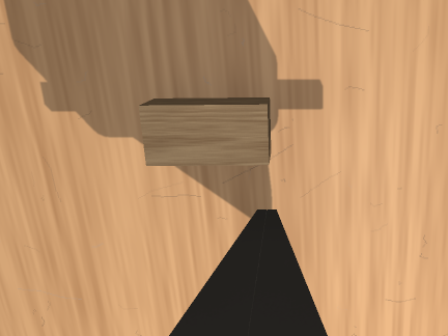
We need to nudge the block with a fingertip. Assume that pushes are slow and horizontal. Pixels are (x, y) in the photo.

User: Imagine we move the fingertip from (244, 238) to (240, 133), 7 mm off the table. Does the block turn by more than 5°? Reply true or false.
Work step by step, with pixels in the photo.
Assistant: In the photo, it goes mostly up.
The center of mass is at (209, 130).
The push's line passes right of the center of mass.
Pushing up, right of the center of mass, turns it counterclockwise.
Answer: true
